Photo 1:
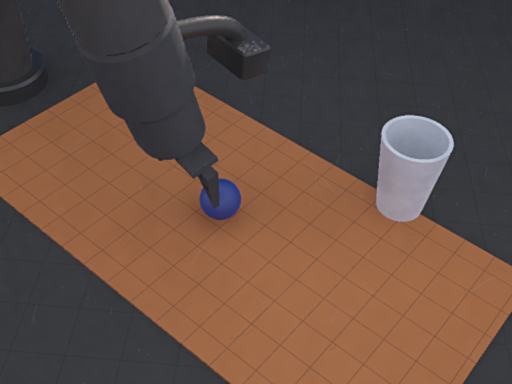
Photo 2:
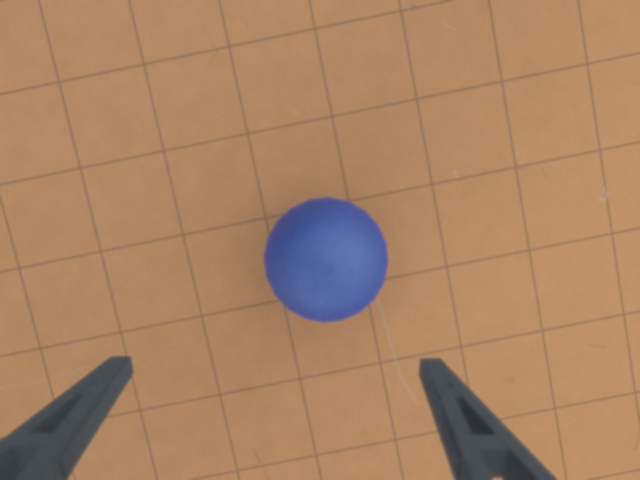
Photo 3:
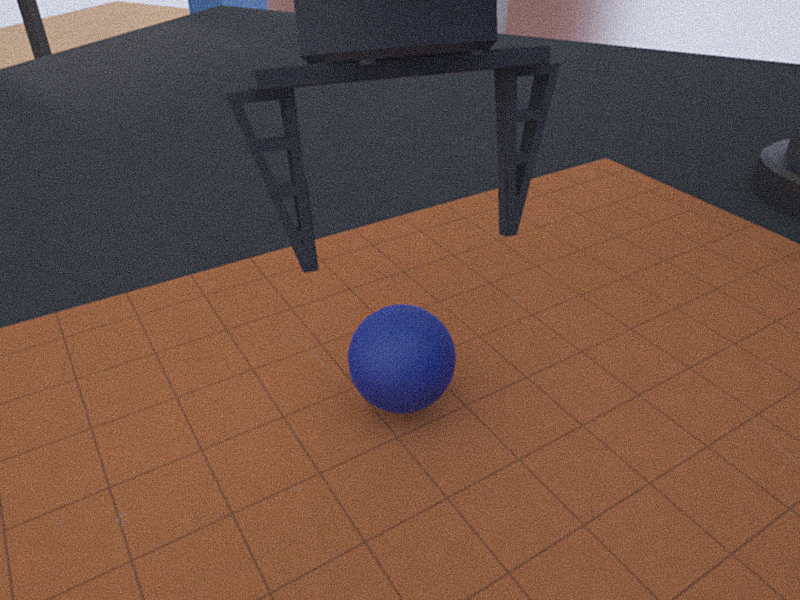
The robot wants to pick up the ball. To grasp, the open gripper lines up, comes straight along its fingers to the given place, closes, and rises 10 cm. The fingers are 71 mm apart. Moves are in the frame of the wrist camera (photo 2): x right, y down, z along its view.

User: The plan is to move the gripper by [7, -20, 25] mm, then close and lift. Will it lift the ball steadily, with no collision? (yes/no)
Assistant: yes

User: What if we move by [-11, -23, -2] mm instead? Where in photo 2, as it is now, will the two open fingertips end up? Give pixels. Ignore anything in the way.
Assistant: [86, 273] and [377, 275]

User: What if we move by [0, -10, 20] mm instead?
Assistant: [161, 312] and [404, 314]

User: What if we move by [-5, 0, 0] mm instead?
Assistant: [113, 364] and [399, 366]

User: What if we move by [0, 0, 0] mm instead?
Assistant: [132, 363] and [419, 364]
